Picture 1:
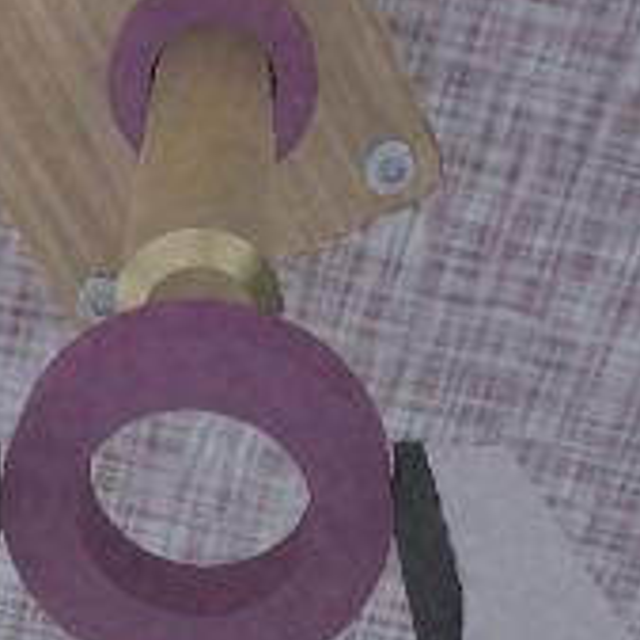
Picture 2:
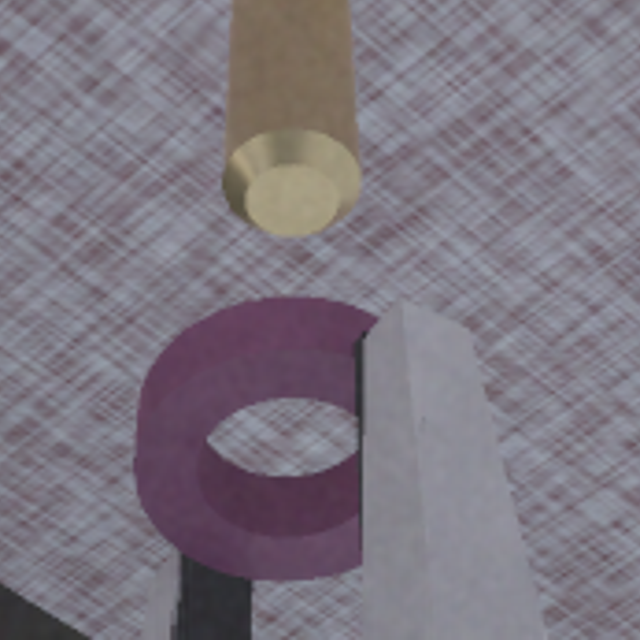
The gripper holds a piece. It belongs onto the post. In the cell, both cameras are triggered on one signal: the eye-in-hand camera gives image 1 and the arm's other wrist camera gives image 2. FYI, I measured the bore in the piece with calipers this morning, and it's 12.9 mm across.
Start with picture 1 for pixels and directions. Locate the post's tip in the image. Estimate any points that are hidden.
(198, 318)
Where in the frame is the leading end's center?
(201, 468)
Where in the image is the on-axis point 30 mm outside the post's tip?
(183, 571)
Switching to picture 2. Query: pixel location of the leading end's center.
(287, 410)
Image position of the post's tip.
(292, 201)
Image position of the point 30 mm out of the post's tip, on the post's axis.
(294, 538)
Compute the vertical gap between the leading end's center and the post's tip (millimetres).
19.8
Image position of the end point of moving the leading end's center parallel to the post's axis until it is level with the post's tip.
(287, 206)
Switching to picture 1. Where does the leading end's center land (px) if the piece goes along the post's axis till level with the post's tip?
(208, 319)
